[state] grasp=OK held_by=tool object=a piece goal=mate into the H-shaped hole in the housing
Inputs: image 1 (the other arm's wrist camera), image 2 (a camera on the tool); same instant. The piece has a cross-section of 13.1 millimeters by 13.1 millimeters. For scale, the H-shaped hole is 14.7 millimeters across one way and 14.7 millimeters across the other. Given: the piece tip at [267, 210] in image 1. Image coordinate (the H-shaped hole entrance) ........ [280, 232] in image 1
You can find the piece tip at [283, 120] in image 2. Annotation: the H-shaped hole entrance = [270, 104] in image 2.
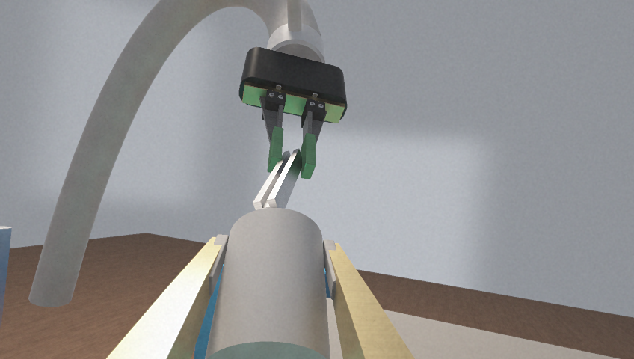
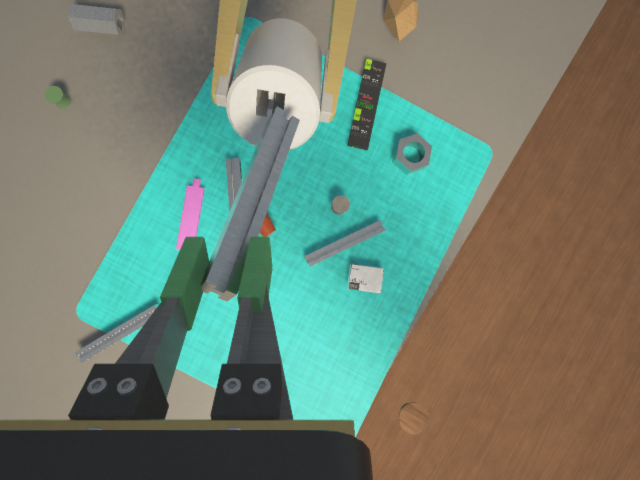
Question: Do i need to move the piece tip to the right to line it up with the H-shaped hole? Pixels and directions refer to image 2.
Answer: no
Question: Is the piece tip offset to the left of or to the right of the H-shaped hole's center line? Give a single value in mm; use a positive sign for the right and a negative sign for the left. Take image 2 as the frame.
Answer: 8.1
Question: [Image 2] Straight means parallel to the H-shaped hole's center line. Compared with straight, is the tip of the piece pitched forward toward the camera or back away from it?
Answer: The tip is pitched forward toward the camera.
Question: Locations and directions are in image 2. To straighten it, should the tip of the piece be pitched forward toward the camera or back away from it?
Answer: The tip should be pitched back away from the camera.
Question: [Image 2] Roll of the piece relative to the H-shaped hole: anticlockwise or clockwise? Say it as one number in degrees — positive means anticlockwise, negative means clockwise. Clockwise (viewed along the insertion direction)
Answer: -22
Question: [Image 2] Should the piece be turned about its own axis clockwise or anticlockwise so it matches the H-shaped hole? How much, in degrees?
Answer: anticlockwise, 22 degrees
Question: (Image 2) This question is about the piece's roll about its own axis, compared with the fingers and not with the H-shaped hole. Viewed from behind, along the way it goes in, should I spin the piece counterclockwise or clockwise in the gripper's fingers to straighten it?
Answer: counterclockwise
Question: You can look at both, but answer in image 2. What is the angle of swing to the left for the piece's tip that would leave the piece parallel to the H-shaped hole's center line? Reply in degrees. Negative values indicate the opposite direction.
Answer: 9
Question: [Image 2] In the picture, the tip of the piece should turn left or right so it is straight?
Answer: left
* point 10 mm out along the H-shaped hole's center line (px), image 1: [280, 218]
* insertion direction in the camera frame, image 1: [0.03, 0.65, -0.76]
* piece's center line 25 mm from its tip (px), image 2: [268, 157]
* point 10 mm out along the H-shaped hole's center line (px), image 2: [268, 114]
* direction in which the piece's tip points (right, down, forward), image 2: [0.23, -0.85, 0.48]
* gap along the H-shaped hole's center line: 15.2 mm
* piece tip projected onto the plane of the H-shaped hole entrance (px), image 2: [285, 105]
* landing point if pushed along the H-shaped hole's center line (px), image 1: [265, 230]
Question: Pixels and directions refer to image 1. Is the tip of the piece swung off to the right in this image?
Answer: No.
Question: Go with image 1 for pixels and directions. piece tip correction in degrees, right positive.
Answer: 10
